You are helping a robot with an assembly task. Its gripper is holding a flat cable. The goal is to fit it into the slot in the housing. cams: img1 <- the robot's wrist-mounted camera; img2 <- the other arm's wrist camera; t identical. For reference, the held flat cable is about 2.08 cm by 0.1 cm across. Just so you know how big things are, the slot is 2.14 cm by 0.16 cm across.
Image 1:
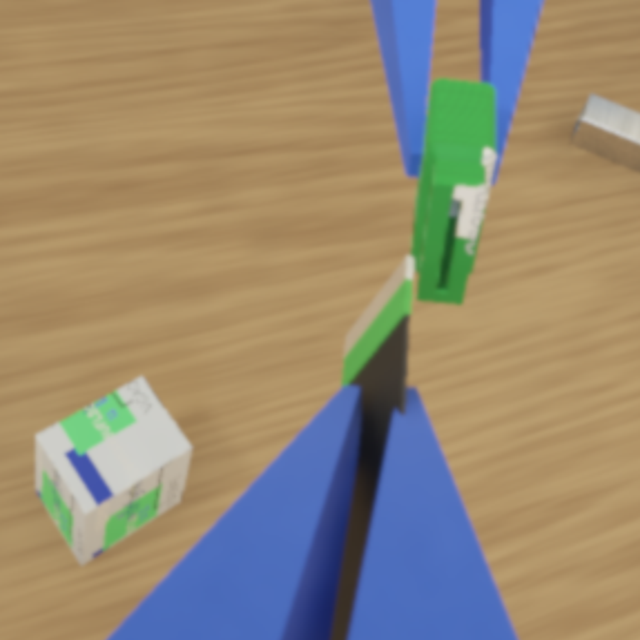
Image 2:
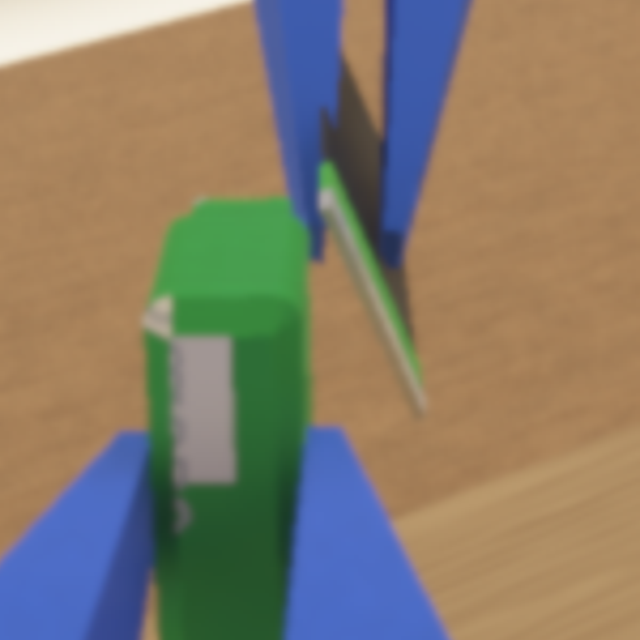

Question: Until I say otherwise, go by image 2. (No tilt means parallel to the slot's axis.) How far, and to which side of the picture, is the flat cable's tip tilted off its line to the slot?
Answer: 2° to the right
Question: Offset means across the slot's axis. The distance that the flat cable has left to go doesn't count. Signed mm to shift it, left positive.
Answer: 10 mm
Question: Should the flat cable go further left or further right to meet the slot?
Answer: left
